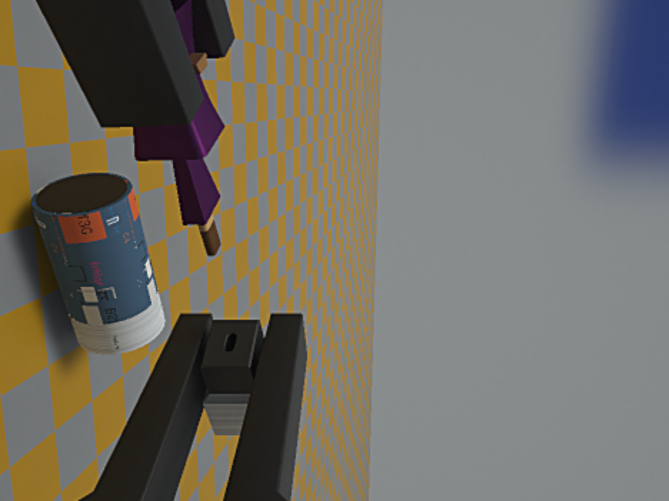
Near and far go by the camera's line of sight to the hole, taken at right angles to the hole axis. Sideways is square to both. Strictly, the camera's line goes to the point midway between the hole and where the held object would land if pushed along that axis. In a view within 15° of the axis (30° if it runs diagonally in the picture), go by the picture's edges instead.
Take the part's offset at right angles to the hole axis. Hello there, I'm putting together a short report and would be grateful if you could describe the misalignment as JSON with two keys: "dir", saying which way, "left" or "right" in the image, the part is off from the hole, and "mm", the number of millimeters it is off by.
{"dir": "right", "mm": 2}
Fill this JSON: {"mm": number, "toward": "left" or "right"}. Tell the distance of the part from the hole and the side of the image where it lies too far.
{"mm": 2, "toward": "right"}
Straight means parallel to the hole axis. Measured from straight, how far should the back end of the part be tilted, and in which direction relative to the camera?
8.2°, toward the camera
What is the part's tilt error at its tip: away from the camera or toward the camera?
The tip is off by 8.2° toward the camera.
